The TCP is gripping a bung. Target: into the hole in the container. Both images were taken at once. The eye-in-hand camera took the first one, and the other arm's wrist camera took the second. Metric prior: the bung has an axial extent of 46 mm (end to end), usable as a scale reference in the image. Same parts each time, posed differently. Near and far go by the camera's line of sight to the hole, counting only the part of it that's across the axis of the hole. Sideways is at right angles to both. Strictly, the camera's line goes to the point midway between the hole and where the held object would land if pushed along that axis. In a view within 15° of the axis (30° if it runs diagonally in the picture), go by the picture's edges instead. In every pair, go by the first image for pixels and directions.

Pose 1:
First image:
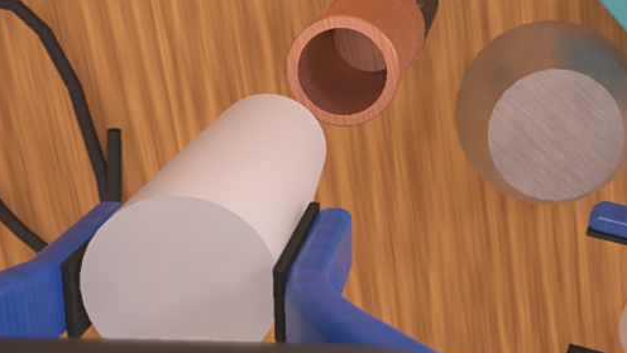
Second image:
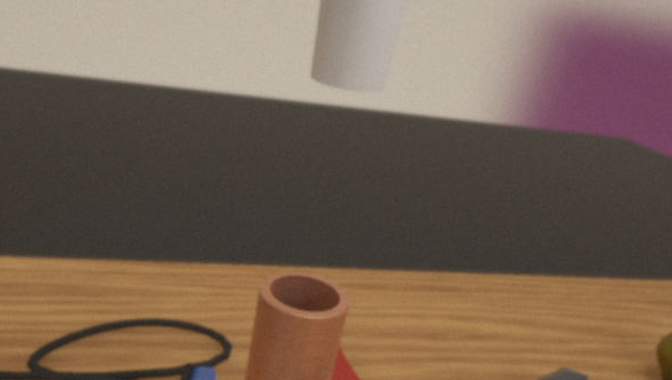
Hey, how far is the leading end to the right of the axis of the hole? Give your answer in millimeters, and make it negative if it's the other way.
-2.0
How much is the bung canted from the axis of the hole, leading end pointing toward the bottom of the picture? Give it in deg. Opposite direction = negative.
-1
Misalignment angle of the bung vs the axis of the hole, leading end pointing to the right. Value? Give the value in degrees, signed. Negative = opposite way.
-3
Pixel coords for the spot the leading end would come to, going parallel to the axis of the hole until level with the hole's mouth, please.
x=333, y=70

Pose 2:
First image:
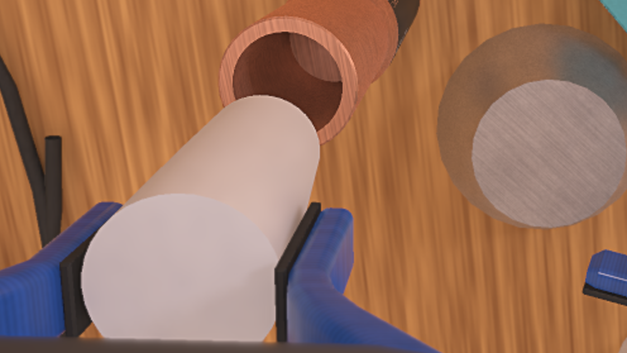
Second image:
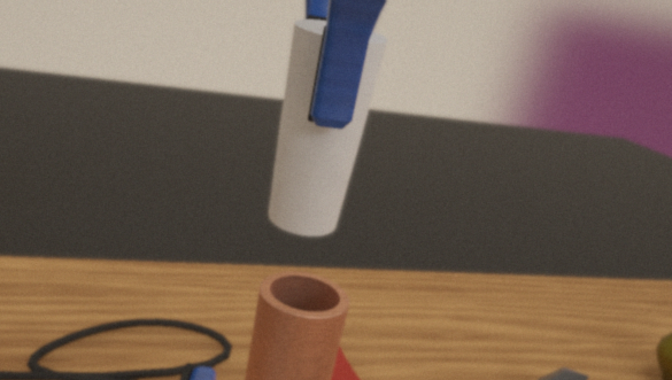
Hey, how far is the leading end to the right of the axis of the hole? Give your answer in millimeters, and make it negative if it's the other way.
0.9
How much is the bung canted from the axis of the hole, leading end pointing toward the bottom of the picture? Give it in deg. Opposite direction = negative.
0
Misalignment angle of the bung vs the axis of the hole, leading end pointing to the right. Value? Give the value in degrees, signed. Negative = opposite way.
-4
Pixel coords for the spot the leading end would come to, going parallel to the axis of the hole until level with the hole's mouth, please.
x=294, y=112

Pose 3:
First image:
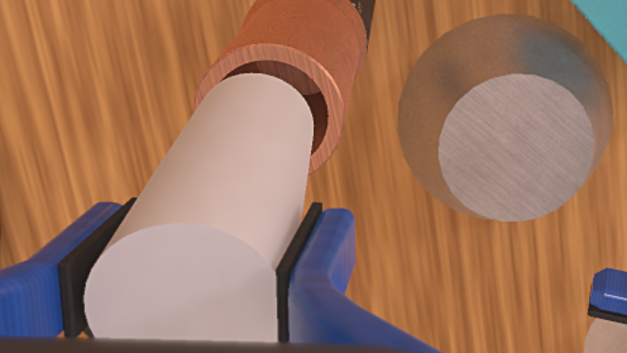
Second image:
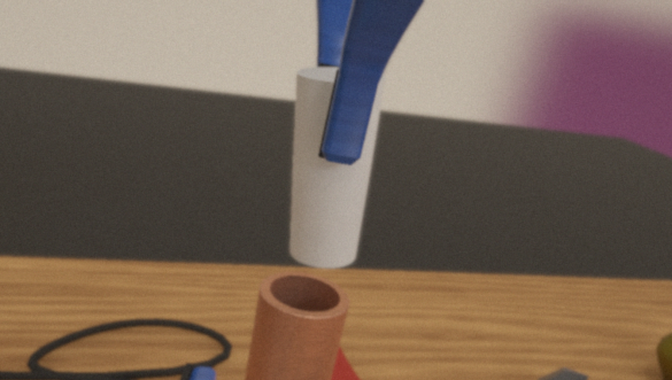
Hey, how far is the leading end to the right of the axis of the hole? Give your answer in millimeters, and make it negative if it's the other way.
-1.2
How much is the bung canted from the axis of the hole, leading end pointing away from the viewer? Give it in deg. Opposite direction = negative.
-5
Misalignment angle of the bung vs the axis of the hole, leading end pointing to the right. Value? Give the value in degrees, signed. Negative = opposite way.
-3
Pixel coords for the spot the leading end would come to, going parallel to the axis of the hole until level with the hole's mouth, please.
x=268, y=102

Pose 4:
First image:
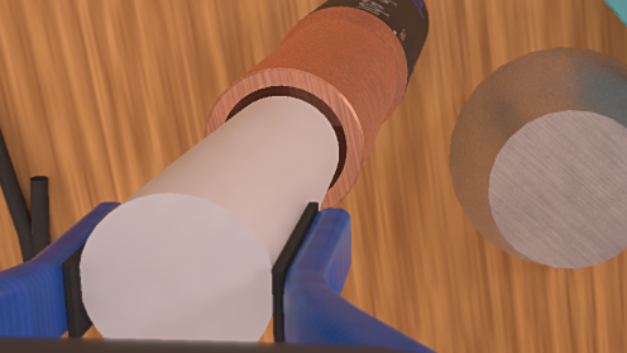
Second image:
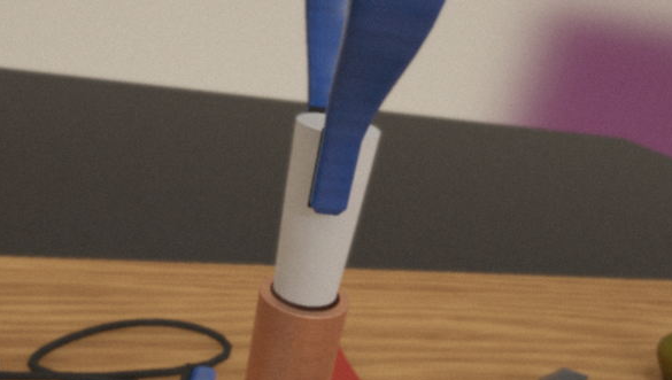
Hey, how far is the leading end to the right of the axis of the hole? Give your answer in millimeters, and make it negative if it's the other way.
0.0
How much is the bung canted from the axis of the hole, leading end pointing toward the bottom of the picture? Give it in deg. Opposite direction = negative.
0
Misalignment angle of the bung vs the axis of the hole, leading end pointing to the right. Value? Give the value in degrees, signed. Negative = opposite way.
0
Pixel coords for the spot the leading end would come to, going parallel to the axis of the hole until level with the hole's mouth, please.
x=284, y=148

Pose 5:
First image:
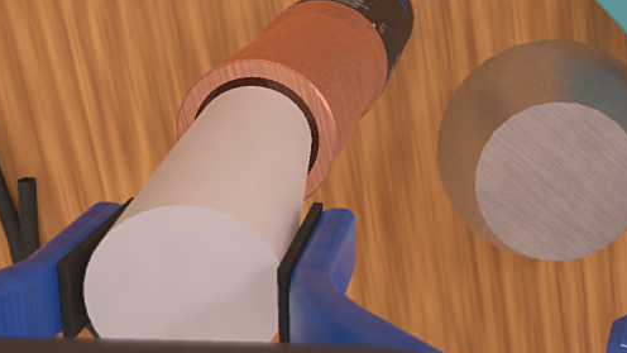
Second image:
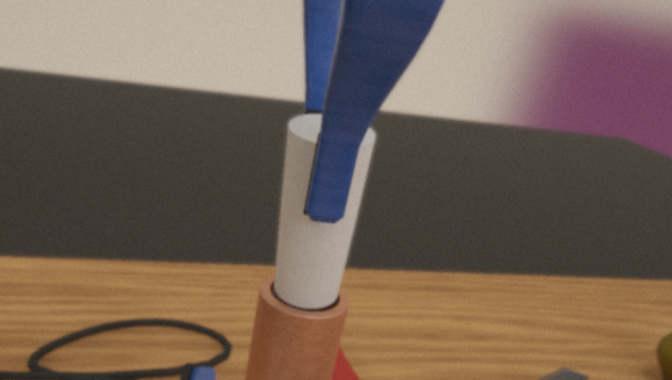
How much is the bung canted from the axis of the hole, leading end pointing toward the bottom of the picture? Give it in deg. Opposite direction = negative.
-4
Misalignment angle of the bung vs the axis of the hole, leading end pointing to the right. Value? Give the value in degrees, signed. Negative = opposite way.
-6
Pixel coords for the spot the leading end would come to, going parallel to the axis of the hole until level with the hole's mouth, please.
x=256, y=137

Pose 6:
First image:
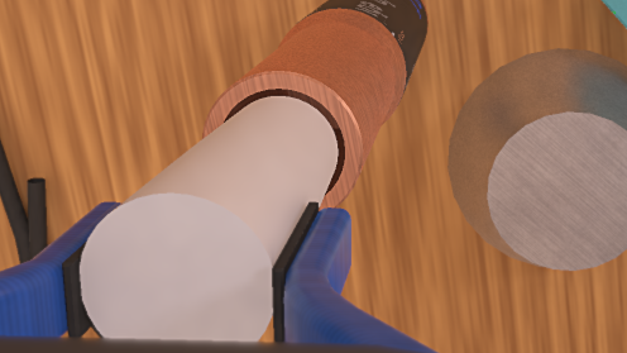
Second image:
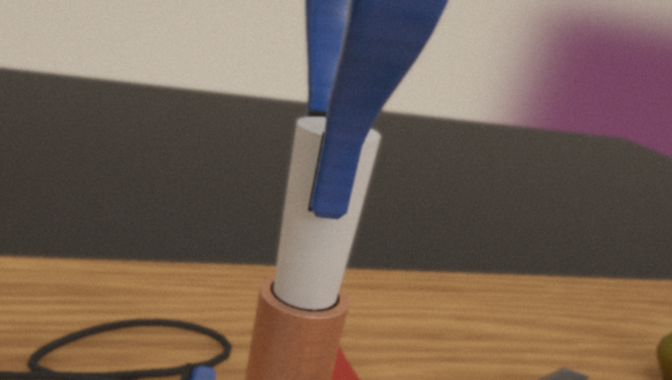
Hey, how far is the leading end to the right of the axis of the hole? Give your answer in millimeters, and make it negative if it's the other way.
0.0
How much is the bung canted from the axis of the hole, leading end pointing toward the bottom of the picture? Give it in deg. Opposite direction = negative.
0
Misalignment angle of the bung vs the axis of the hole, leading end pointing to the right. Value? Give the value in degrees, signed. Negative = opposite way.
0
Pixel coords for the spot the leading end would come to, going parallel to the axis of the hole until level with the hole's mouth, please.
x=281, y=150
